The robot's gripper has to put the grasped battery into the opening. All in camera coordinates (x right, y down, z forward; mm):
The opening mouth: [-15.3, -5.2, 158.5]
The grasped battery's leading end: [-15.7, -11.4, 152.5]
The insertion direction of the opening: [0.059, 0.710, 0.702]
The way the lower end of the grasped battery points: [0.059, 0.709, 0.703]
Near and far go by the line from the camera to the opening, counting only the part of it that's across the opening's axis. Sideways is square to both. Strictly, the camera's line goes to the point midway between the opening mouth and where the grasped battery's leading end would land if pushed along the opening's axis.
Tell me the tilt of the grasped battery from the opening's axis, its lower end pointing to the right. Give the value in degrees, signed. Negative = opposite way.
0.0
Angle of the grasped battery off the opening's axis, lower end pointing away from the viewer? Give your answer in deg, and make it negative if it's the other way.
0.1
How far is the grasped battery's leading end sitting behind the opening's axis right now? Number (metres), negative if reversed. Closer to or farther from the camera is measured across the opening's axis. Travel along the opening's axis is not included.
0.000
